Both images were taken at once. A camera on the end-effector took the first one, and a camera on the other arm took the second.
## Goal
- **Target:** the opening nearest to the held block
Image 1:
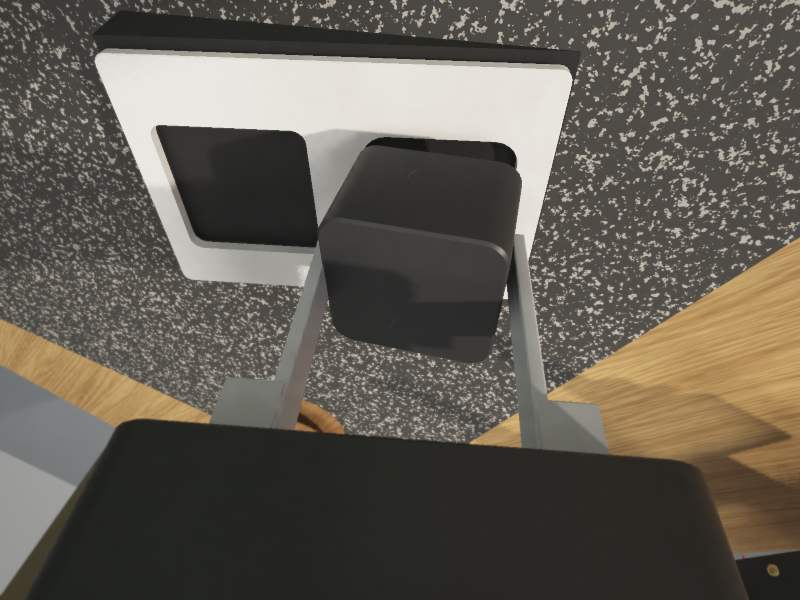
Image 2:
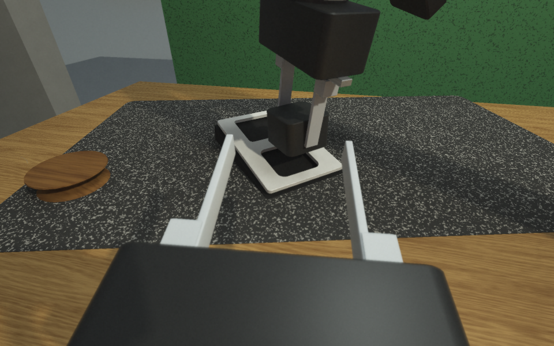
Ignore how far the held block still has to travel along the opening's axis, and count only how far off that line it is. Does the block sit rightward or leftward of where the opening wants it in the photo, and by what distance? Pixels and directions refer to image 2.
Rightward, 6.5 mm
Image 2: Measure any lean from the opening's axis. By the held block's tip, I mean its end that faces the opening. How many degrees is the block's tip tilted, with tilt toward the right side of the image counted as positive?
7°
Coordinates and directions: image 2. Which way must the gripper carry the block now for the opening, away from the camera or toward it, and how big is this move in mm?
Toward the camera, 5.1 mm.
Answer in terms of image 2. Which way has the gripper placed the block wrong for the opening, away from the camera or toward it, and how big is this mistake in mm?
Away from the camera, 5.1 mm.
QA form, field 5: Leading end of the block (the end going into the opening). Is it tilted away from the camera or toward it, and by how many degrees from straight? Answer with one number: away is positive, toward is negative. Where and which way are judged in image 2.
-6°
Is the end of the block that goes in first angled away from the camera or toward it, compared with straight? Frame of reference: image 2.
toward
